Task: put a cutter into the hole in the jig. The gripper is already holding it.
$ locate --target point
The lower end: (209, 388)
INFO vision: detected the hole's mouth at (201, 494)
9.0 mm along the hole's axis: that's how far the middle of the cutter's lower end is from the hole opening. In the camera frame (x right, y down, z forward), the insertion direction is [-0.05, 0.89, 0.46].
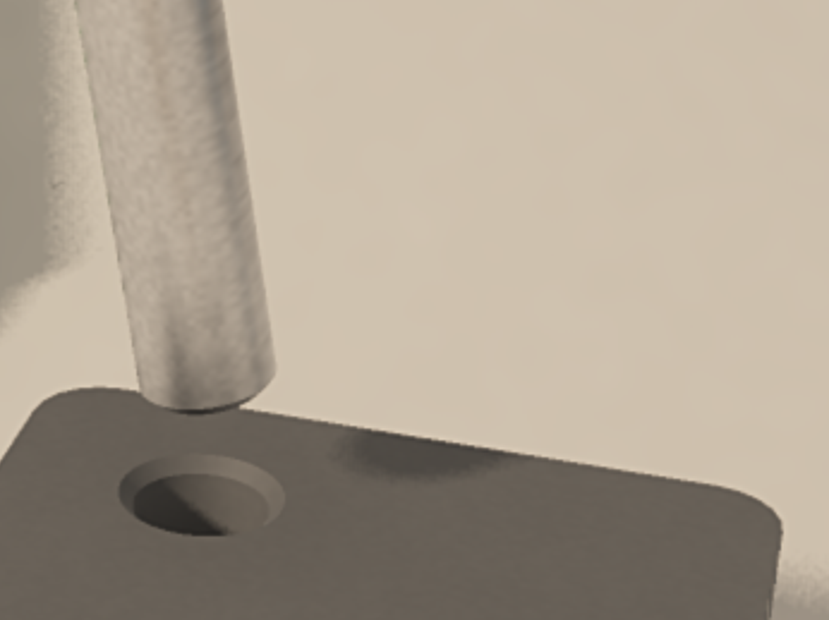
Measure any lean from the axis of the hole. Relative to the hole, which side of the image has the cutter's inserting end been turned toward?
Right

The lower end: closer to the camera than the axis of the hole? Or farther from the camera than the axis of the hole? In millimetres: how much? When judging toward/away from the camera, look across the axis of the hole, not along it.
Closer, 3.2 mm

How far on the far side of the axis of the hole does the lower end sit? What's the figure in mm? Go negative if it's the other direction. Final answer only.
-3.2
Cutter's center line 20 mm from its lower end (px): (160, 76)
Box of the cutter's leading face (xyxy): [154, 362, 264, 414]
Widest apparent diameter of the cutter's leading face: 111 px
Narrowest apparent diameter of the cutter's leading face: 50 px
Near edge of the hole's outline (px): (199, 528)
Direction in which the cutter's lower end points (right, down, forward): [0.14, 0.88, 0.45]
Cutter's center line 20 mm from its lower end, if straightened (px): (227, 74)
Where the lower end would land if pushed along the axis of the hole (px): (202, 520)
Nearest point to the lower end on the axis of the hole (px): (208, 363)
